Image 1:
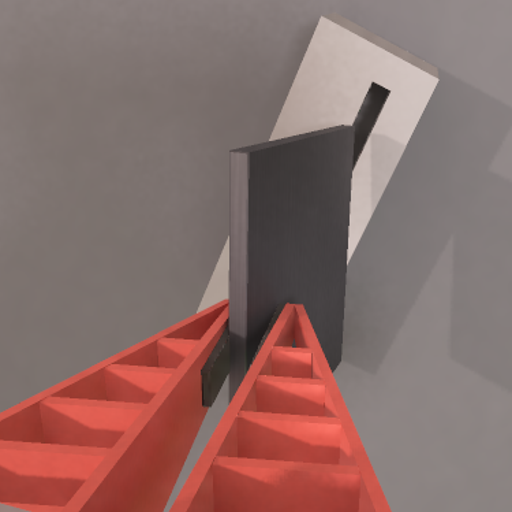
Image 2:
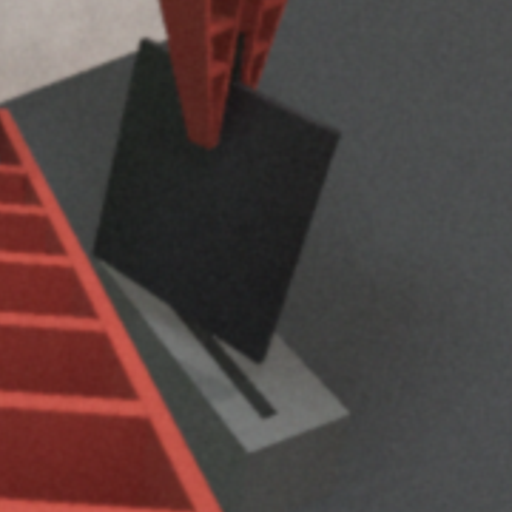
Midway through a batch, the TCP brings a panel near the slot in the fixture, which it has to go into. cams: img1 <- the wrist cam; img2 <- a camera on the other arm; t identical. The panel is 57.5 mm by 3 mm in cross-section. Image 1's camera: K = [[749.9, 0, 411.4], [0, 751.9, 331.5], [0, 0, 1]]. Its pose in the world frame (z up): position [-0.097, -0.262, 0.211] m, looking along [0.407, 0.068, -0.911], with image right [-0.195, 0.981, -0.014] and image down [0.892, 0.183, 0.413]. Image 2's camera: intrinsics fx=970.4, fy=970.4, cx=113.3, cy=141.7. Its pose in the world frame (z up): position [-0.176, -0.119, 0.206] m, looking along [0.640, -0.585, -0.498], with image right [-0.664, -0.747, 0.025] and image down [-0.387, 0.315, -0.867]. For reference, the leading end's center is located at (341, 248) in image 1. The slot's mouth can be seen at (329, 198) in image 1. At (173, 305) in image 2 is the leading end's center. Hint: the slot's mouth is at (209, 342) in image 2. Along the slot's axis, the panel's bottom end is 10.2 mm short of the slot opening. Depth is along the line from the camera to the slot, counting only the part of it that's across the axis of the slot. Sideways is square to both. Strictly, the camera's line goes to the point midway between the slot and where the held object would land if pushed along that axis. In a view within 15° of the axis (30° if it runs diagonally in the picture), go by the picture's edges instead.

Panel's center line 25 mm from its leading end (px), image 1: (312, 274)
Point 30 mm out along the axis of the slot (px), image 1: (312, 233)
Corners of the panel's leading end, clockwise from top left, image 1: (342, 124), (355, 125), (341, 360), (330, 359)
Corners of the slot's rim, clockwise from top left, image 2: (150, 282), (164, 278), (278, 414), (262, 420)
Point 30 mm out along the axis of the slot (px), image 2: (217, 252)
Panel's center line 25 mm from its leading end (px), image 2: (194, 227)
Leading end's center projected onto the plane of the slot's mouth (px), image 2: (171, 334)
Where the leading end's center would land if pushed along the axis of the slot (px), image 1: (345, 236)
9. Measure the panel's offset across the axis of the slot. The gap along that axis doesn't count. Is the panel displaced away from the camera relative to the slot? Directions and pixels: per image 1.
Yes
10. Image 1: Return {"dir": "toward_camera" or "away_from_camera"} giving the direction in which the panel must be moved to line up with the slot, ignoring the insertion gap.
{"dir": "toward_camera"}
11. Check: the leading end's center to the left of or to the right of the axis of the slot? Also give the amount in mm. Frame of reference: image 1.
7.2 mm right
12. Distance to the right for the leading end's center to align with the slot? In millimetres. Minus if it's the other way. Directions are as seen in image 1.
-7.2
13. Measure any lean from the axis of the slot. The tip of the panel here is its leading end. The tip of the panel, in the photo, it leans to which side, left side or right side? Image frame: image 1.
right
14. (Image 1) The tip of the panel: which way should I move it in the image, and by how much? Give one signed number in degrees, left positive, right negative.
10°
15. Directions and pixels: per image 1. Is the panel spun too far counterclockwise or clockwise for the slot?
Counterclockwise
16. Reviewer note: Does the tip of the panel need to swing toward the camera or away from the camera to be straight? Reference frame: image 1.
The tip needs to swing 2° toward the camera.
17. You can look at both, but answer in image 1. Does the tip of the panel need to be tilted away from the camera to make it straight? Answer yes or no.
no
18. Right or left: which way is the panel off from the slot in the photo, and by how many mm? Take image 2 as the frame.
Left, 10.4 mm
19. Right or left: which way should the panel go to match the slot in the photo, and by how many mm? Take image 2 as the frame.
Right, 10.4 mm
